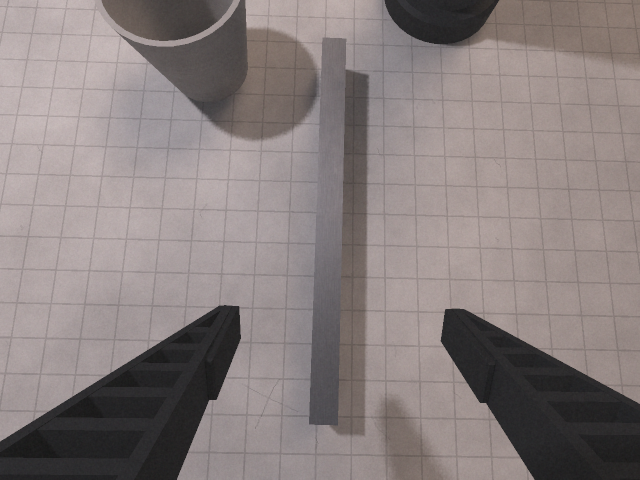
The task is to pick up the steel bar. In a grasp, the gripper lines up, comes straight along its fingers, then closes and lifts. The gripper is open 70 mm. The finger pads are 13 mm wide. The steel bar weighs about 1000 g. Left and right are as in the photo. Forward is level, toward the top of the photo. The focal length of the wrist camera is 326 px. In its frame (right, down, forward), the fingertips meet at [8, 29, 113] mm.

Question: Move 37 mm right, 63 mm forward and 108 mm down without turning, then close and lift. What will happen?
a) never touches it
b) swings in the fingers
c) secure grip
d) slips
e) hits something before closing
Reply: e

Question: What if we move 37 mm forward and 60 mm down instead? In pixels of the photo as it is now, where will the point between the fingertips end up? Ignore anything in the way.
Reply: [331, 243]

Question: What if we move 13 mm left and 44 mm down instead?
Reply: [306, 314]

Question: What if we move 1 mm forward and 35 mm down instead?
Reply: [335, 314]

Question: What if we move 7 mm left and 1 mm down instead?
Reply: [320, 323]
